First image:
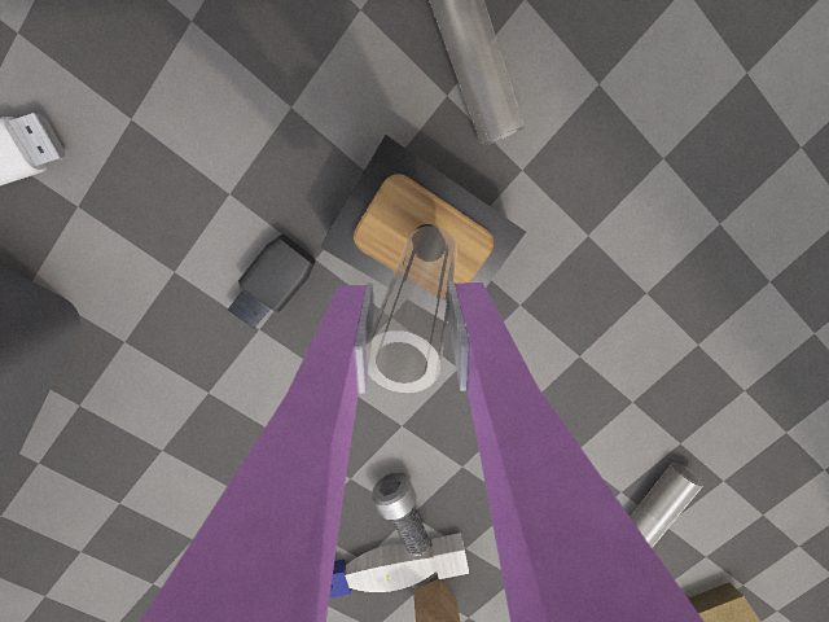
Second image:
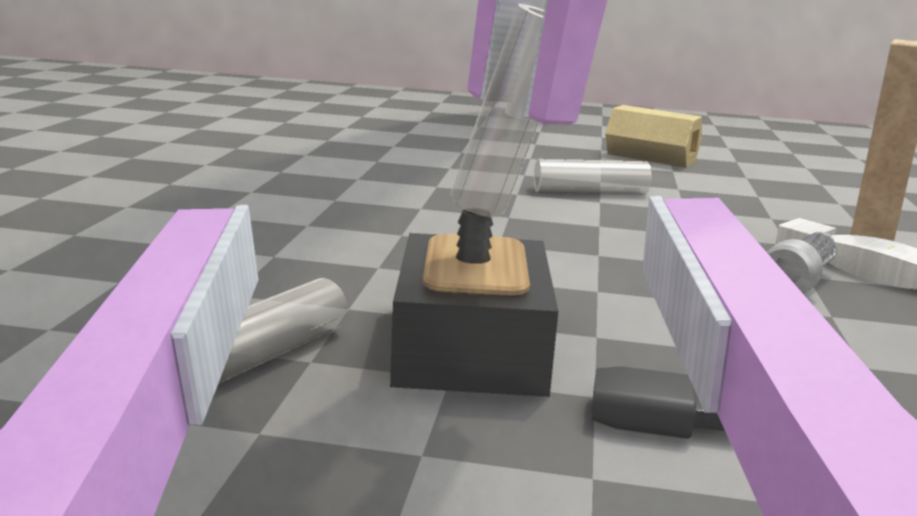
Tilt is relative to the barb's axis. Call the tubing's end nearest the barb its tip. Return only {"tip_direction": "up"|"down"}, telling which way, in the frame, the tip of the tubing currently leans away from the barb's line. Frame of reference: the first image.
{"tip_direction": "up"}
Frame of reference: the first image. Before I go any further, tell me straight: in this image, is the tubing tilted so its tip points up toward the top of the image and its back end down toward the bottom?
Yes
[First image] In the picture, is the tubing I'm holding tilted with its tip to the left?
No
